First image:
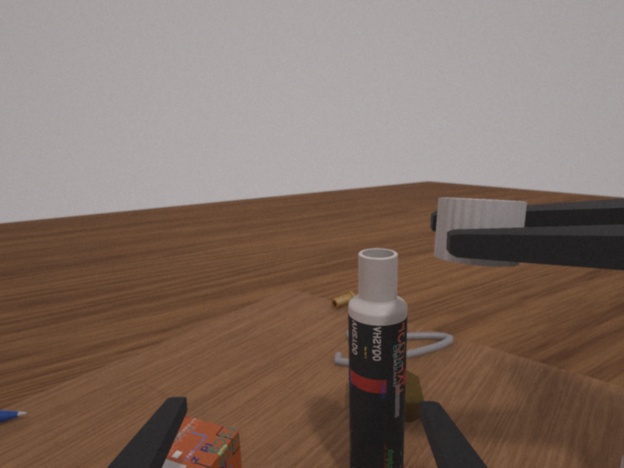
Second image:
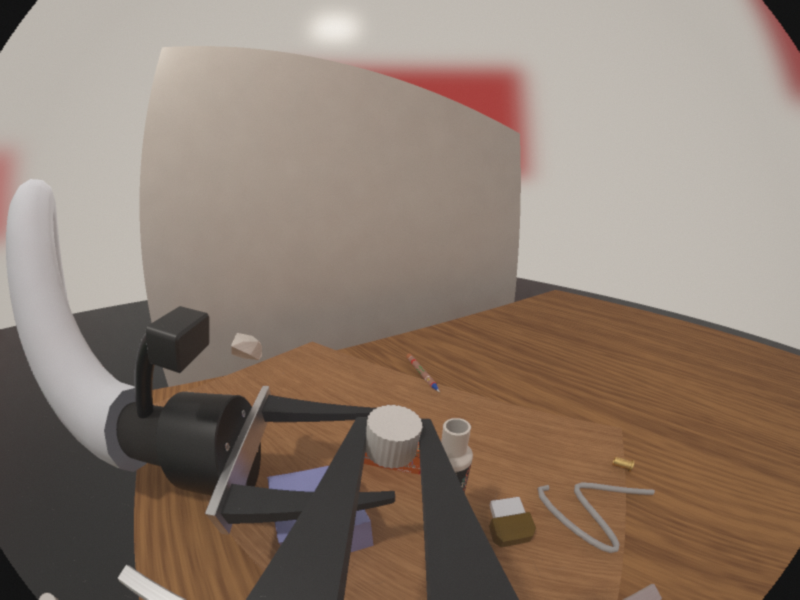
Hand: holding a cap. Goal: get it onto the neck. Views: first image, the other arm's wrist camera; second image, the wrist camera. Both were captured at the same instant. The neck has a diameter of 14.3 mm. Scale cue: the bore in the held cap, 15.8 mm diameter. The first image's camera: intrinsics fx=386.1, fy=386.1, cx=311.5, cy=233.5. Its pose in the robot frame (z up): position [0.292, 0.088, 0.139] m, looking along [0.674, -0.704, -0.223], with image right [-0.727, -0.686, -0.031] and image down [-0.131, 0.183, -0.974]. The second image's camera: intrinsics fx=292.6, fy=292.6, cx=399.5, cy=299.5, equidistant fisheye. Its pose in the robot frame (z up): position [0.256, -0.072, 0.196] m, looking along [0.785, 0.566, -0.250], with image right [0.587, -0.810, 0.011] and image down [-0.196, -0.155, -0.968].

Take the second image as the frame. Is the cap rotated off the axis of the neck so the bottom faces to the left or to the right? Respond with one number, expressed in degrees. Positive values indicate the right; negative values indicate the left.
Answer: -6.9
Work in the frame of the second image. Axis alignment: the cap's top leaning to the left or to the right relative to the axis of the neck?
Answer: Right
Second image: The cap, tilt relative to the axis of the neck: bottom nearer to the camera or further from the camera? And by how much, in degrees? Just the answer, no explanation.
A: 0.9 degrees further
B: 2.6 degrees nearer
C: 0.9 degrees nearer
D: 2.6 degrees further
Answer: D
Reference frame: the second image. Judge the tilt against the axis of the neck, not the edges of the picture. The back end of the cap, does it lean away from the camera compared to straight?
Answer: No
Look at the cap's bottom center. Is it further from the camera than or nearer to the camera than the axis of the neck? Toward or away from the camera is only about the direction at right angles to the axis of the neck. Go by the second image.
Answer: Nearer
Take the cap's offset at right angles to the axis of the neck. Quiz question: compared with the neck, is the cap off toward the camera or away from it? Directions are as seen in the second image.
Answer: Toward it
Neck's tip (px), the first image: (377, 253)
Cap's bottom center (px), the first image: (475, 258)
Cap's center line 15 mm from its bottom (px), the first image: (480, 203)
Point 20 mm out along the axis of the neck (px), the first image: (378, 199)
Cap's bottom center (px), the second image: (390, 449)
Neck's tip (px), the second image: (457, 426)
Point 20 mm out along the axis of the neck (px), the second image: (461, 394)
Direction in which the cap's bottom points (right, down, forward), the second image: [-0.12, 0.94, 0.31]
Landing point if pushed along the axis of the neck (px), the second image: (390, 461)
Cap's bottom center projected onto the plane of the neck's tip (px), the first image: (473, 286)
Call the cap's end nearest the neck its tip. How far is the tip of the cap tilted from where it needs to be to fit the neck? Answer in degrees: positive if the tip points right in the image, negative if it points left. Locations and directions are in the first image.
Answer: -2.5°
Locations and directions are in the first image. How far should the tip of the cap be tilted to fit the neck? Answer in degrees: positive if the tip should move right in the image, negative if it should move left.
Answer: +2.5°
